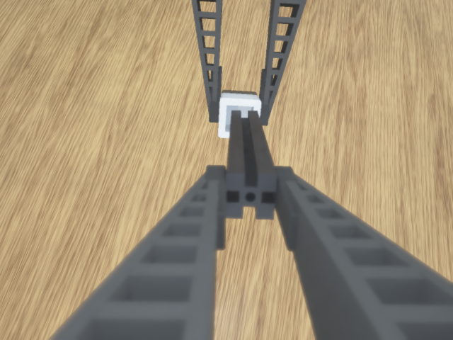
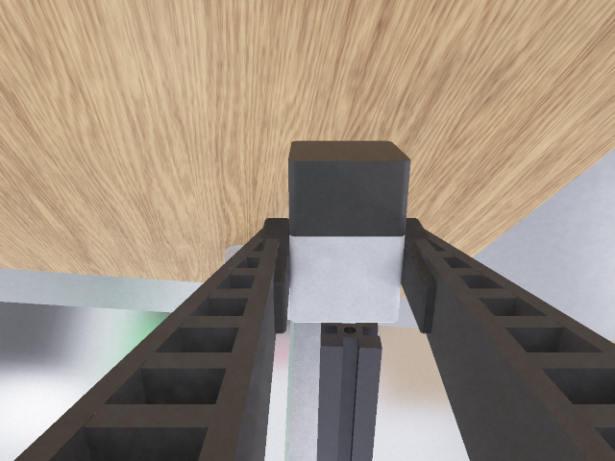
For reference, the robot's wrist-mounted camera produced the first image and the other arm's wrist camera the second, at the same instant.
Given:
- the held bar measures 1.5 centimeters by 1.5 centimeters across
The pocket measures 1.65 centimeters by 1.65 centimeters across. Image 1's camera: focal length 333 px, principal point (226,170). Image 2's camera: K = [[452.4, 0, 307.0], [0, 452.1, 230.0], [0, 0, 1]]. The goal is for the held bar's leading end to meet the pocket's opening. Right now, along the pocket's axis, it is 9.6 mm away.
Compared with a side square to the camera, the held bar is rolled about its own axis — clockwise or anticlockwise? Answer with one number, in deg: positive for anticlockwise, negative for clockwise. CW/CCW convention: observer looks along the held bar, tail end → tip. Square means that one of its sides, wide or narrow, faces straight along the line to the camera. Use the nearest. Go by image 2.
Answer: -4.3
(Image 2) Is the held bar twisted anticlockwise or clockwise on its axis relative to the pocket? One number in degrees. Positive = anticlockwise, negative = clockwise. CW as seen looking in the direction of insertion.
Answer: 2.6
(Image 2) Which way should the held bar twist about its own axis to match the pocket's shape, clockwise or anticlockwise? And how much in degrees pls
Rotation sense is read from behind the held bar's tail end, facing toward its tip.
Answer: 2.6° clockwise
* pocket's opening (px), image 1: (239,119)
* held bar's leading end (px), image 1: (244,123)
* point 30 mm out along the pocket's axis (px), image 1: (240,131)
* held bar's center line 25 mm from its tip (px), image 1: (244,134)
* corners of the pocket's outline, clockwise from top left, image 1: (226,104), (254,106), (251,133), (224,131)
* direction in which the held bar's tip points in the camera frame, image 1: [0.03, -0.35, 0.93]
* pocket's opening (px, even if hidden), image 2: (341,297)
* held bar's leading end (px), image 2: (349,330)
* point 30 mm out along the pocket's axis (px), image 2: (338,394)
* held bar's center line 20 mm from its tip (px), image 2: (346,393)
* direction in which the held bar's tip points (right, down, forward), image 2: [0.02, -0.94, -0.35]
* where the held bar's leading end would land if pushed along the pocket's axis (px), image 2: (351,297)
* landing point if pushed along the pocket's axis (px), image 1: (243,119)
